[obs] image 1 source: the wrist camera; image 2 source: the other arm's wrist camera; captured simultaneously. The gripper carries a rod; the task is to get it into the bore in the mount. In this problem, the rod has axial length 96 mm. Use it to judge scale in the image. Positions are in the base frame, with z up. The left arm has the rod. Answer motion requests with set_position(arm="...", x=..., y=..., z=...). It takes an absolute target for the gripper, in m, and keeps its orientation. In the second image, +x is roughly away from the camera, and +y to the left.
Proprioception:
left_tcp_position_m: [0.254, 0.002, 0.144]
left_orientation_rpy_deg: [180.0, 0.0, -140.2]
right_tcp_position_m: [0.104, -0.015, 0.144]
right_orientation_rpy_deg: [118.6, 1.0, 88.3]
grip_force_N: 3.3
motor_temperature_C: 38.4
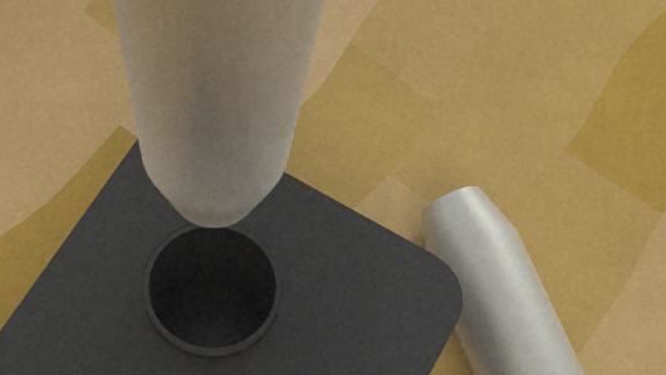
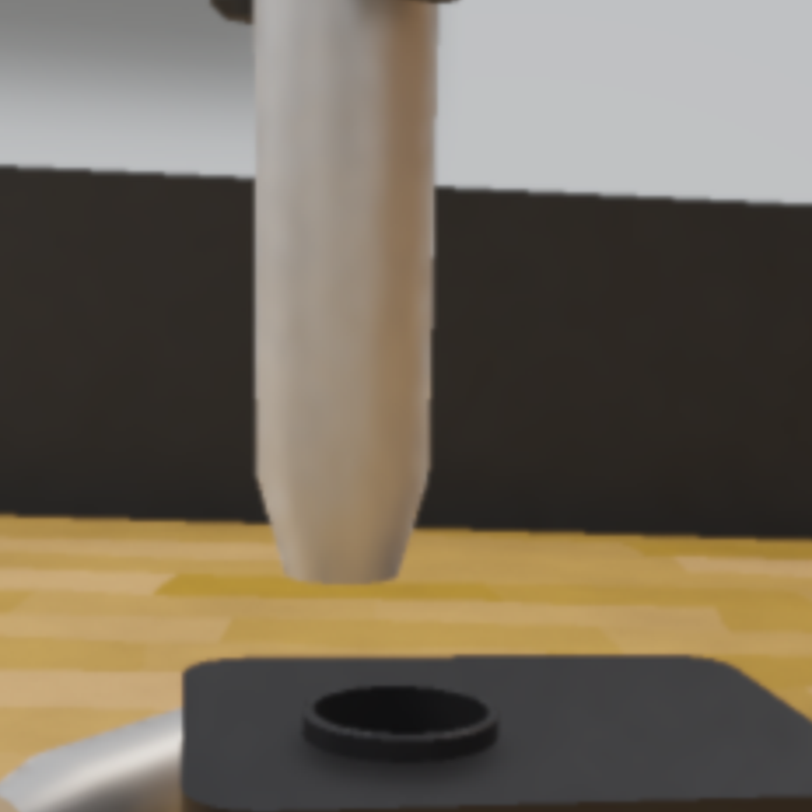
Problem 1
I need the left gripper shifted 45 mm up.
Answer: set_position(arm="left", x=0.254, y=0.002, z=0.189)
